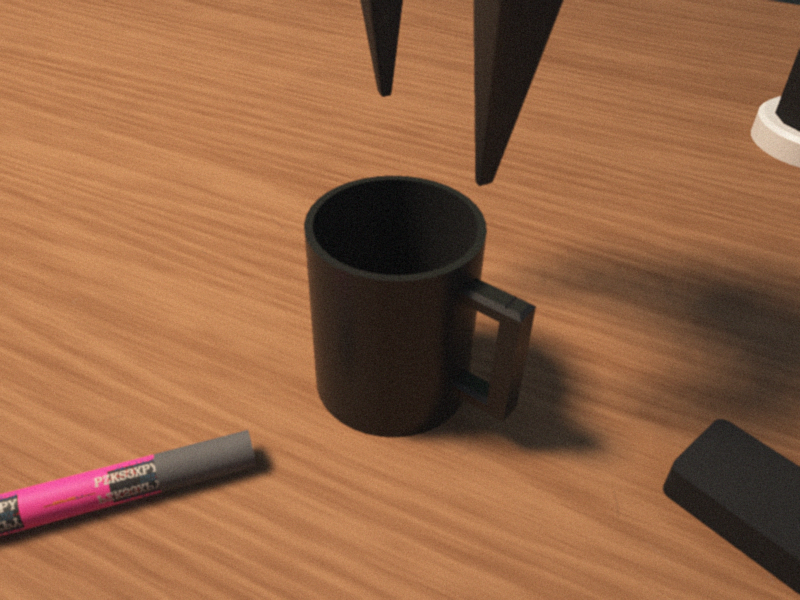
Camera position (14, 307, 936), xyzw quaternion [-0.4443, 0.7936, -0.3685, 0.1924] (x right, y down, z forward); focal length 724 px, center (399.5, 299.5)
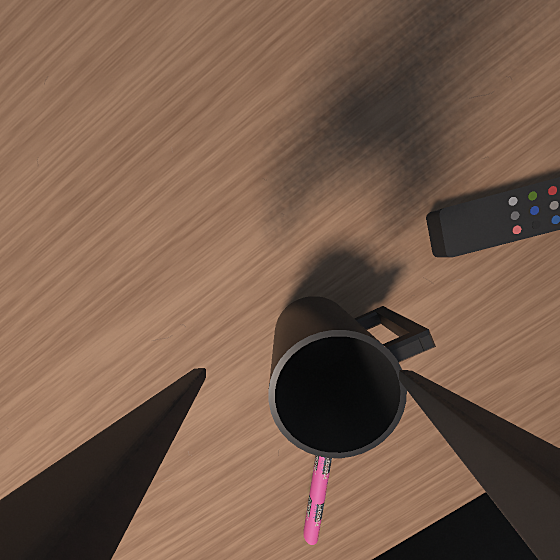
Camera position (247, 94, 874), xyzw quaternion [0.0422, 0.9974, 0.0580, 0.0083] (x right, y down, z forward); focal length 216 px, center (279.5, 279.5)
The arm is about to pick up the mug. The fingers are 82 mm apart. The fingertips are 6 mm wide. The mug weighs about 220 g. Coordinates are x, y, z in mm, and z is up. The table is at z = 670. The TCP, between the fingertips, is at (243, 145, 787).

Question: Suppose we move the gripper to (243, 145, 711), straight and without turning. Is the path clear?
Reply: No

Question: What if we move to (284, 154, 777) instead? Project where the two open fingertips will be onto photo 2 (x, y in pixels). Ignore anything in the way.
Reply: (130, 387) and (300, 389)

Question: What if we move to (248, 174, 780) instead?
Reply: (206, 424) and (379, 426)
